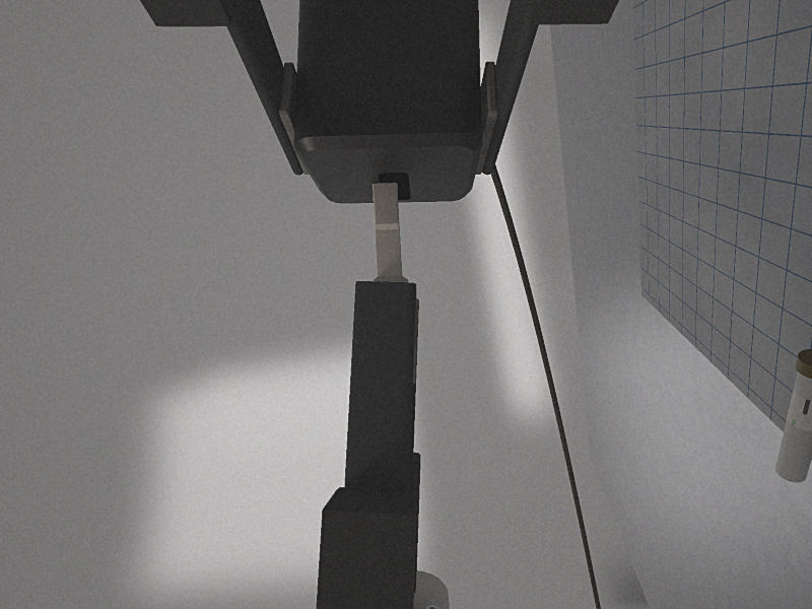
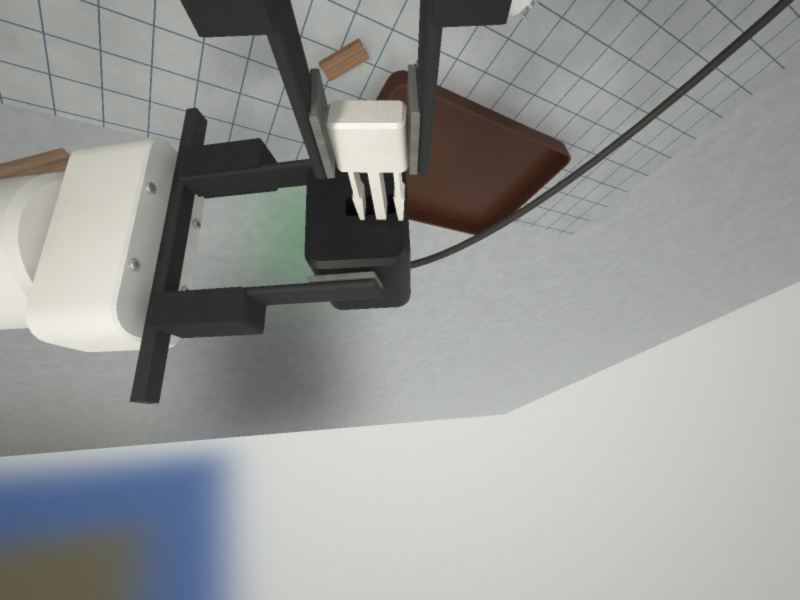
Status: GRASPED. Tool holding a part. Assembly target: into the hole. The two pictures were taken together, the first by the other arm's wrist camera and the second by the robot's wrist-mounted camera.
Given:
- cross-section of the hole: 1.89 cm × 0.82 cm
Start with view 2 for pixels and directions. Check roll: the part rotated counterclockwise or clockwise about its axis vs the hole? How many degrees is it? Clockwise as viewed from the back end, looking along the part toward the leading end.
Clockwise, 6 degrees
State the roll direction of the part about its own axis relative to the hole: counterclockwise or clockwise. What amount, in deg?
Clockwise, 6 degrees
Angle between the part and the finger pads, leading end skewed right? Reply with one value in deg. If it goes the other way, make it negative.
2
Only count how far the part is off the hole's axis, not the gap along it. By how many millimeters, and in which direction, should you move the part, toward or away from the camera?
4 mm away from the camera
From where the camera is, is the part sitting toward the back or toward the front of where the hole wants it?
front
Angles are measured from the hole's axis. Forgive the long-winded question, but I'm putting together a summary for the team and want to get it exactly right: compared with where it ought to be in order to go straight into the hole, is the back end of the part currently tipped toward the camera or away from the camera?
Away
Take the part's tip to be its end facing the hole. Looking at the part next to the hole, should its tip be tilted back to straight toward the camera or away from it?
Its tip should be tilted back away from the camera.
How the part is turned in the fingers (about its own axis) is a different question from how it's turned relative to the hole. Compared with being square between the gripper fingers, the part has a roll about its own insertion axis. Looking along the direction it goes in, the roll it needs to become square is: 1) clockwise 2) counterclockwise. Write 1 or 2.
2
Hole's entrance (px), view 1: [395, 187]
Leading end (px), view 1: [384, 195]
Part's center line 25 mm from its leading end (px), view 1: [389, 277]
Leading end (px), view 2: [382, 212]
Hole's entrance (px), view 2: [370, 205]
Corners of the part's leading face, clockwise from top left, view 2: [361, 203], [404, 204], [403, 220], [359, 219]
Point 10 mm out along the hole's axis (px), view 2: [368, 189]
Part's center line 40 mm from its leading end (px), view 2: [368, 129]
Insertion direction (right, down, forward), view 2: [0.03, 0.33, 0.95]
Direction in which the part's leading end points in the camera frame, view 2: [0.06, 0.38, 0.92]
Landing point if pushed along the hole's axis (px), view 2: [382, 212]
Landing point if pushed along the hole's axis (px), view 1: [384, 193]
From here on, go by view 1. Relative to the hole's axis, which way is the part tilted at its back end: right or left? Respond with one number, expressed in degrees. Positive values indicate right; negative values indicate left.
3
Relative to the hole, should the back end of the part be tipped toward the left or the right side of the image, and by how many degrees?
Toward the left side, 3 degrees
